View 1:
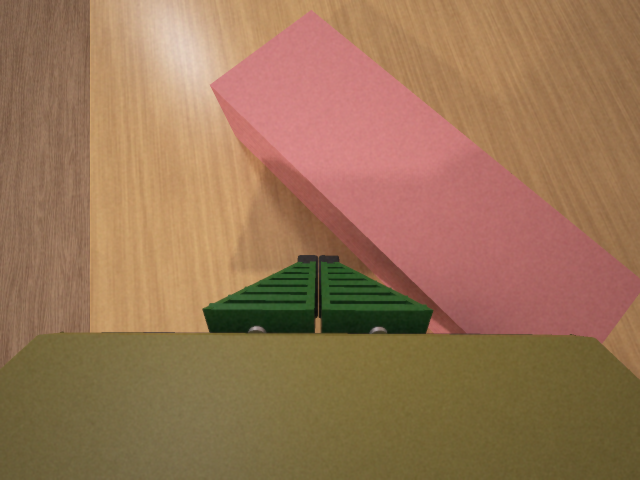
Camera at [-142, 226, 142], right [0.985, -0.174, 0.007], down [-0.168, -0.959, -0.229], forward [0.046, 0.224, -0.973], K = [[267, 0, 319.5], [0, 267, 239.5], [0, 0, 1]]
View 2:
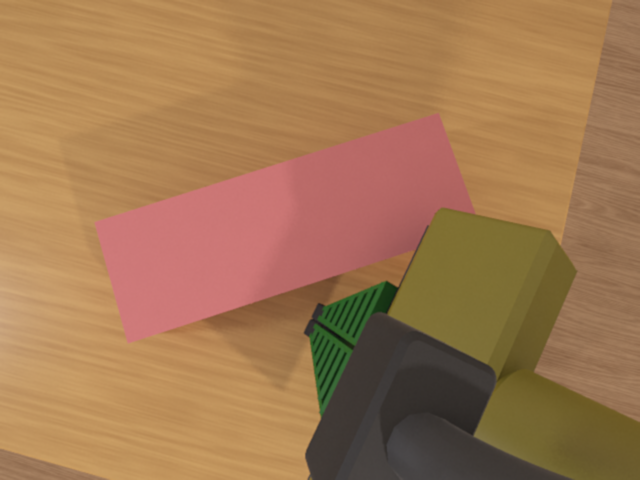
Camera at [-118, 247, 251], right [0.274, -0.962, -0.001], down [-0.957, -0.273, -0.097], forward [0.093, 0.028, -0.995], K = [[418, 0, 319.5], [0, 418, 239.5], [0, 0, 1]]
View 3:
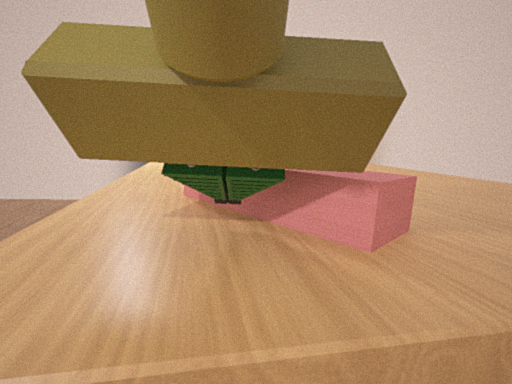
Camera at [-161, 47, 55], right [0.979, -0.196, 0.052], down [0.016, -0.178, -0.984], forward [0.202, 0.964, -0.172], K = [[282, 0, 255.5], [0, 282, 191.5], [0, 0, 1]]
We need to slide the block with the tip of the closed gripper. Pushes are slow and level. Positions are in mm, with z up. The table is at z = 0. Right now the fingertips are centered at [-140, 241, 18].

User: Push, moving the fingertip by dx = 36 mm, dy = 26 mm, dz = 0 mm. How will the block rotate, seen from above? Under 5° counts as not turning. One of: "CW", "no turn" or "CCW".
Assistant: no turn
